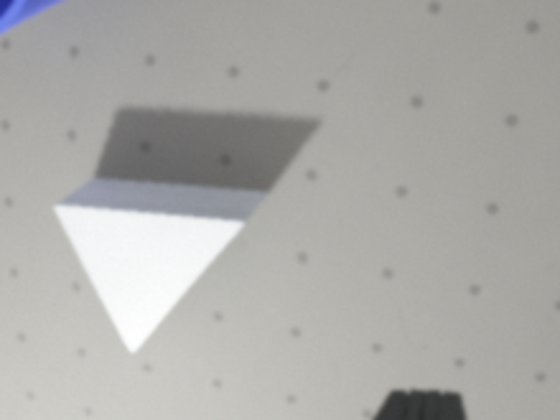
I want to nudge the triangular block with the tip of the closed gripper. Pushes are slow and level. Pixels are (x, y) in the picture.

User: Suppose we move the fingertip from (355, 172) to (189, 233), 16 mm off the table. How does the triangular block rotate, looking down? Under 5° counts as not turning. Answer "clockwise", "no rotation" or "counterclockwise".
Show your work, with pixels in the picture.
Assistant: In the picture, it goes mostly left.
The center of mass is at (155, 245).
The push's line passes through the center of mass.
Pushing left, through the center of mass, slides it with almost no turn.
Answer: no rotation
